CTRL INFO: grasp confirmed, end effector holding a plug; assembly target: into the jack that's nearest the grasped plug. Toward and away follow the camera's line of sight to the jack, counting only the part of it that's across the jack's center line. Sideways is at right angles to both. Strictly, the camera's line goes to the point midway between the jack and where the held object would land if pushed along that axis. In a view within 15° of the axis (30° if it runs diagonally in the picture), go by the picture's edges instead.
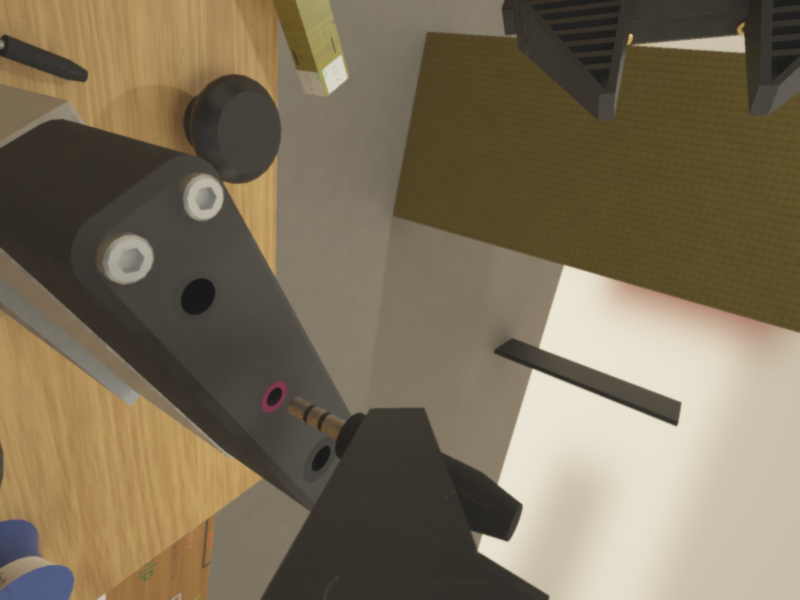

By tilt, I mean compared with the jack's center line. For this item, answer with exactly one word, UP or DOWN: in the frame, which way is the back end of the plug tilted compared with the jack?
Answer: UP
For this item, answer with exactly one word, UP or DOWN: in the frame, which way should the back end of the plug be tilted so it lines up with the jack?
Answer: DOWN
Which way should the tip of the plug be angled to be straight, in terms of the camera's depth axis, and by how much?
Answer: Toward the camera, 2°
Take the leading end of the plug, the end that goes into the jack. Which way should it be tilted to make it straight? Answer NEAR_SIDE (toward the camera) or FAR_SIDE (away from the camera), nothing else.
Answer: NEAR_SIDE
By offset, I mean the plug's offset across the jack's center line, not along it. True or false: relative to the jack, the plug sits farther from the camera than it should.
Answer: False
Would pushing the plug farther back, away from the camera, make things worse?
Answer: No
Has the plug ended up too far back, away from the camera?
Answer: No
